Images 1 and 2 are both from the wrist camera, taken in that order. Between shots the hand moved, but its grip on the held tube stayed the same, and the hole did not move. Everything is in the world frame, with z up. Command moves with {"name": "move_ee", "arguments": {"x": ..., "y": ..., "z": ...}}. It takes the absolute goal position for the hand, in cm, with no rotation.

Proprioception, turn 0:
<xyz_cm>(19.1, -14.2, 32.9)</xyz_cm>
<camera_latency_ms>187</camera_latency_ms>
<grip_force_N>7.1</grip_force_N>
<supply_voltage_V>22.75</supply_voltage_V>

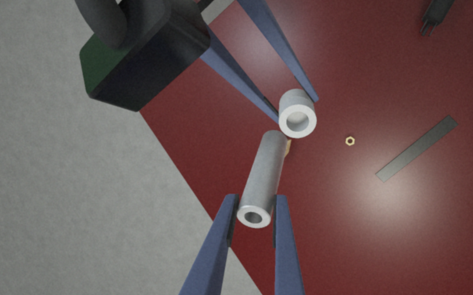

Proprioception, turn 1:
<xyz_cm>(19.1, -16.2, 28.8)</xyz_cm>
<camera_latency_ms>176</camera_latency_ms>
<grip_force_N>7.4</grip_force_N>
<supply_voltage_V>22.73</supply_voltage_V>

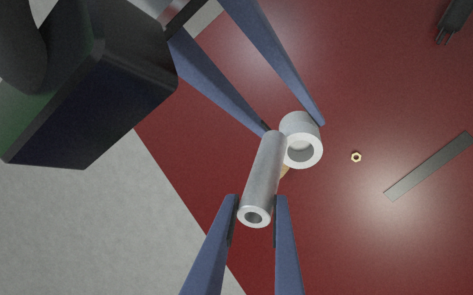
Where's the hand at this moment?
(19.1, -16.2, 28.8)
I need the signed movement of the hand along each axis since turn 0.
(0.0, -2.0, -4.1)
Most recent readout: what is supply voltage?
22.73 V
